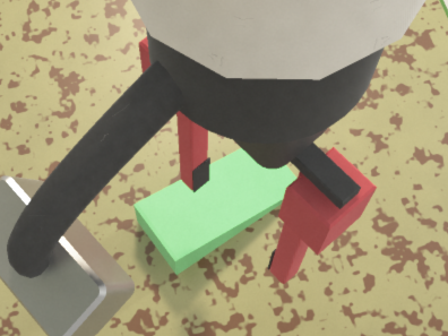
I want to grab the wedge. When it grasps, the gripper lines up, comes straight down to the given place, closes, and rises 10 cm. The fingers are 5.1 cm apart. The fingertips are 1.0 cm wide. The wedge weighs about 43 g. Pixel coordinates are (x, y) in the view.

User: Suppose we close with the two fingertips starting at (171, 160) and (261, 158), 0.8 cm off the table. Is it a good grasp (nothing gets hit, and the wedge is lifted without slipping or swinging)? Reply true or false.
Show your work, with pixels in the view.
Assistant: Way in: clear.
The fingers overlap it by 0.4 cm from their tips.
They meet a corner or a slope.
That's too steep for friction to hold.
Answer: false
